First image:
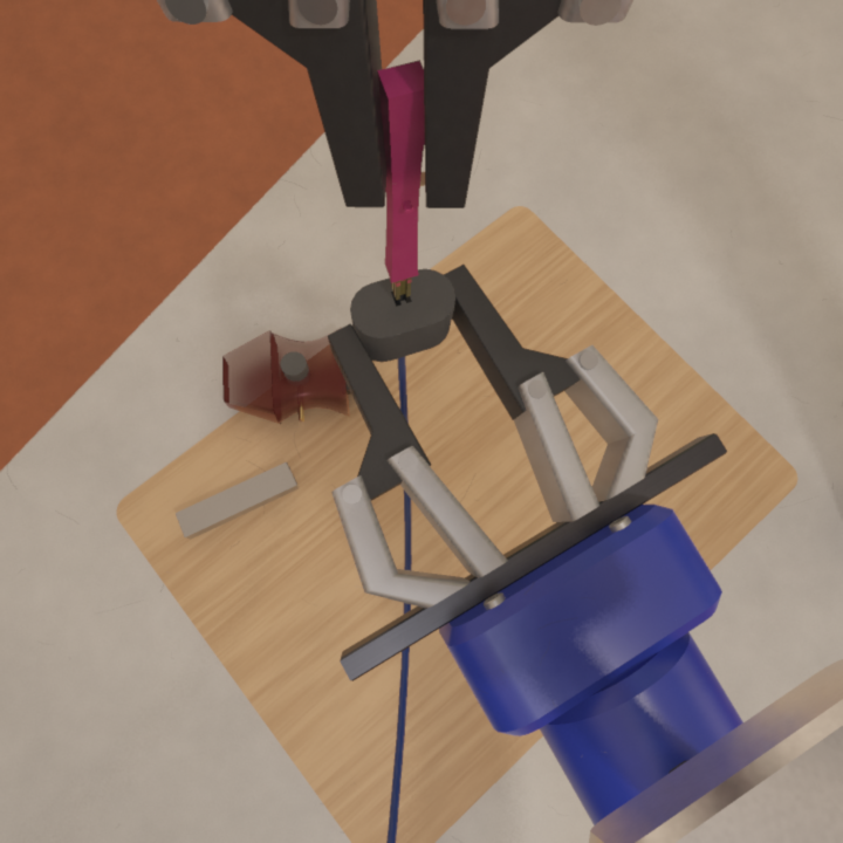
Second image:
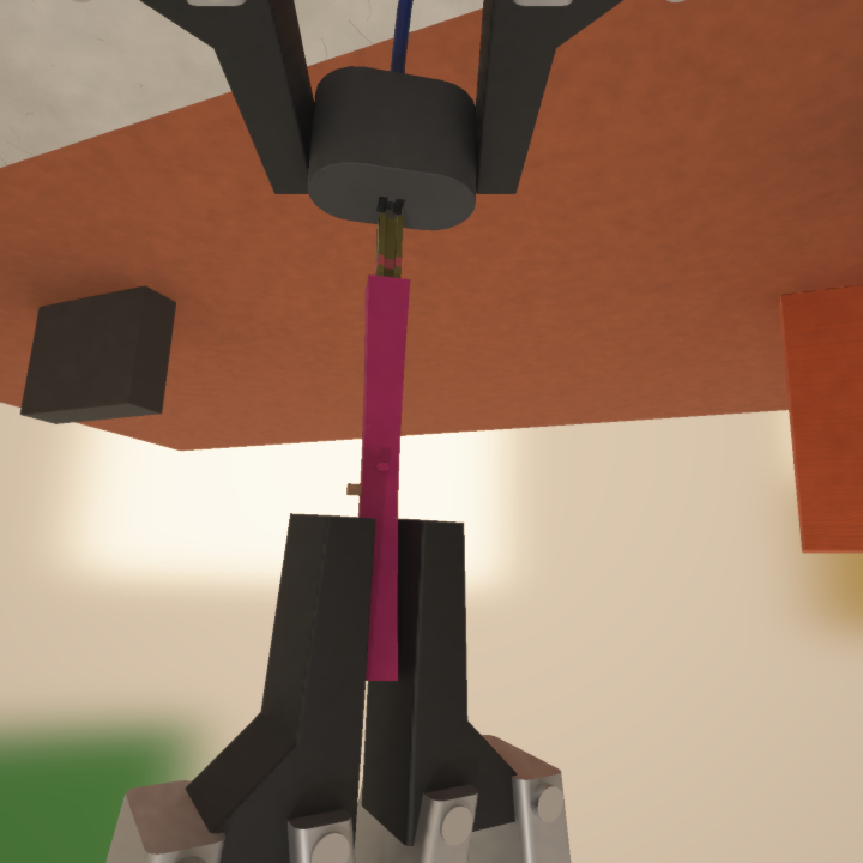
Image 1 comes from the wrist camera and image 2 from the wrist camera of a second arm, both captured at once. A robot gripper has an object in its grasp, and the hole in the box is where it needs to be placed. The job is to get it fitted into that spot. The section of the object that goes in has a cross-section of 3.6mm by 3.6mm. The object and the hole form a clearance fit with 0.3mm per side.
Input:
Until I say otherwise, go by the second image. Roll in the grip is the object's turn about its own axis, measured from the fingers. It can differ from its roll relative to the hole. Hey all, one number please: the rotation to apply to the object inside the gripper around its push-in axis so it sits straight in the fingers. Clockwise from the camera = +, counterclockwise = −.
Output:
20°
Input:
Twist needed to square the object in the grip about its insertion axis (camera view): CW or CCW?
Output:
CW
